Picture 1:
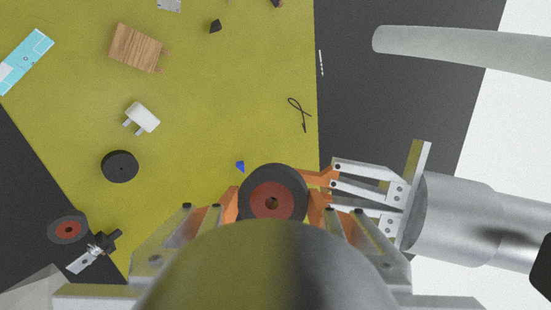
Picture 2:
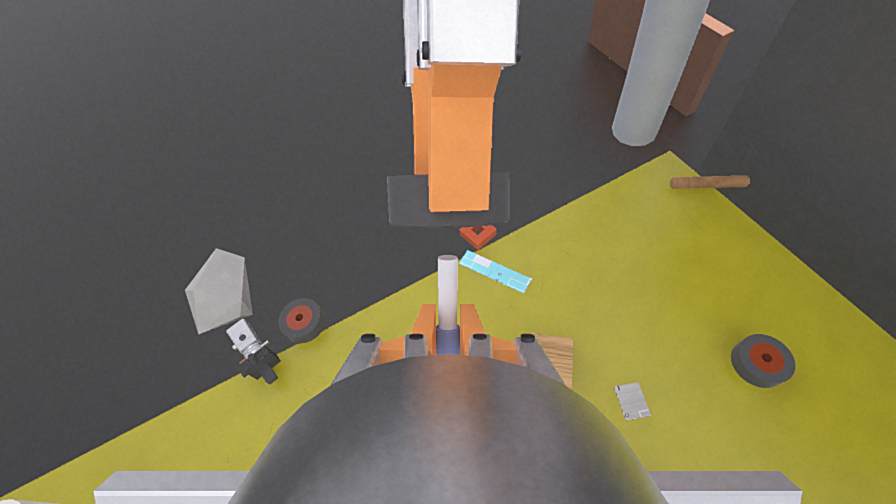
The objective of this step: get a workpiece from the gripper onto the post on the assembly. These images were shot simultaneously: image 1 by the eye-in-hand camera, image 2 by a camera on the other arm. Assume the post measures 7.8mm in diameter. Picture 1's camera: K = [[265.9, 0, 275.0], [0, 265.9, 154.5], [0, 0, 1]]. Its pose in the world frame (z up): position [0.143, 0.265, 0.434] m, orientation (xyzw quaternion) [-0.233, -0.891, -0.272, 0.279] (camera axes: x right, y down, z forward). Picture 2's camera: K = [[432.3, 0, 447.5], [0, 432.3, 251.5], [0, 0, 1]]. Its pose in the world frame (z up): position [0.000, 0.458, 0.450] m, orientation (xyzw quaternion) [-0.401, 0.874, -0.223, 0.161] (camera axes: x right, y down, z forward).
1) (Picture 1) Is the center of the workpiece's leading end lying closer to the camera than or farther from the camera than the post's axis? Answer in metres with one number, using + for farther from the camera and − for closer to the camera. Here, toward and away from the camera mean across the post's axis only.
-0.0013
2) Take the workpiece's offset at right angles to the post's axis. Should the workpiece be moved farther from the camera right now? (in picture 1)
Yes
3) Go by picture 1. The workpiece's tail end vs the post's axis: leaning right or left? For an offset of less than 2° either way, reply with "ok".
left
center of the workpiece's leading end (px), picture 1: (275, 194)
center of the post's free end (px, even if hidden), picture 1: (280, 190)
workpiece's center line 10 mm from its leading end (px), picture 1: (273, 199)
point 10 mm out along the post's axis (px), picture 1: (280, 194)
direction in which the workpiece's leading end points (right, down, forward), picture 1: [0.15, -0.17, 0.97]
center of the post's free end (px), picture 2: (447, 257)
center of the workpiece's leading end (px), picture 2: (449, 222)
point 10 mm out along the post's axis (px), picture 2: (447, 233)
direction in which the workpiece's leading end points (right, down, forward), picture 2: [0.03, 0.99, 0.16]
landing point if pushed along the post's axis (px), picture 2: (449, 255)
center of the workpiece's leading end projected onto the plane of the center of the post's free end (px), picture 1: (276, 188)
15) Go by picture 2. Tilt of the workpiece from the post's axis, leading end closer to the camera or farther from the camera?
closer
